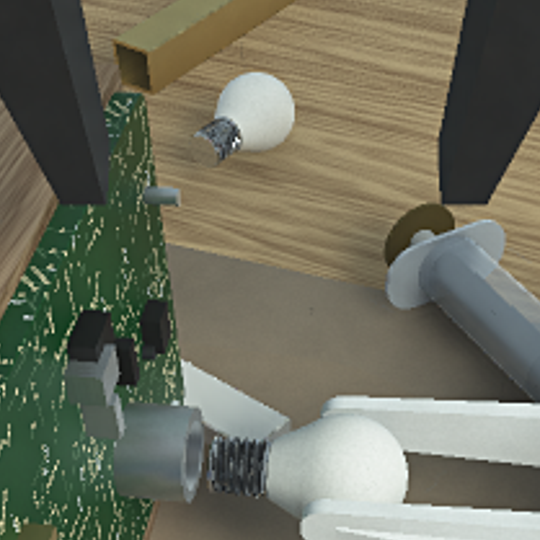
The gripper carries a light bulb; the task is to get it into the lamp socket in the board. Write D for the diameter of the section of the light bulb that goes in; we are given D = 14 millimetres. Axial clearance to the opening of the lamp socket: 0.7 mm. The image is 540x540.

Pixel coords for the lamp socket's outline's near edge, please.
(185, 453)
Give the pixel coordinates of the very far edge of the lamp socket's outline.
(200, 455)
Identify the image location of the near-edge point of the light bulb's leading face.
(207, 463)
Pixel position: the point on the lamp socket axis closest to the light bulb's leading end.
(196, 455)
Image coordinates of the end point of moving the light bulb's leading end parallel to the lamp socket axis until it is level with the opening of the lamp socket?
(210, 463)
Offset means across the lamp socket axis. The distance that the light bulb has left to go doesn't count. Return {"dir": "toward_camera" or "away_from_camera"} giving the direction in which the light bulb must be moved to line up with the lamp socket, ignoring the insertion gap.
{"dir": "toward_camera"}
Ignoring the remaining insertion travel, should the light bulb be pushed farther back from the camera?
No.
